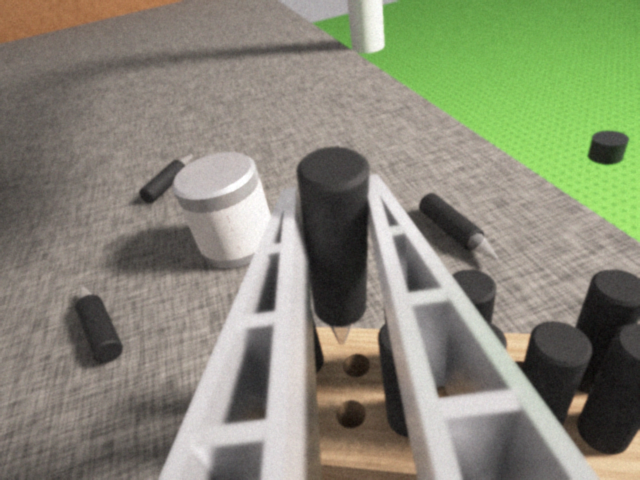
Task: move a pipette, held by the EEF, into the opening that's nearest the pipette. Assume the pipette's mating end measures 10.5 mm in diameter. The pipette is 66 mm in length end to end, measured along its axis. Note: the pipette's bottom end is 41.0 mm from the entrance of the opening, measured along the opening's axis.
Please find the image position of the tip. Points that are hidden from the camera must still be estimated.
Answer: (341, 342)
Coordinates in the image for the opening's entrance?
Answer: (350, 413)
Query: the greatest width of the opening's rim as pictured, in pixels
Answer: 30 px
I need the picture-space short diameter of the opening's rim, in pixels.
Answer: 28 px
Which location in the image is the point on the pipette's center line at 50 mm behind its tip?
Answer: (335, 222)
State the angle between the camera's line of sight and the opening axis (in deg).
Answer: 28°
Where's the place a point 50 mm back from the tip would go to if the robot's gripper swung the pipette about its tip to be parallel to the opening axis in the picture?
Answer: (314, 210)
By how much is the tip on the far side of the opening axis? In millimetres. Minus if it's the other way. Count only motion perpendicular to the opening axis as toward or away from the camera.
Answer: 1
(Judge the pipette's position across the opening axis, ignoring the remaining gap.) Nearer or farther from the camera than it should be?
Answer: farther
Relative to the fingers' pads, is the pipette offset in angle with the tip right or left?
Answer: left
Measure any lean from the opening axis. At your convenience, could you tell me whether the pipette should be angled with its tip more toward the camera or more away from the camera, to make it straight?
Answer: Toward
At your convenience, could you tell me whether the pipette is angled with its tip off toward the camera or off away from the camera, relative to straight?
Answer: Away
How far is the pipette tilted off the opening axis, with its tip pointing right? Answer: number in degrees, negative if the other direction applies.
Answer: -5
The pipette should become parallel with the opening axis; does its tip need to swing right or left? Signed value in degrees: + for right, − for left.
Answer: 5
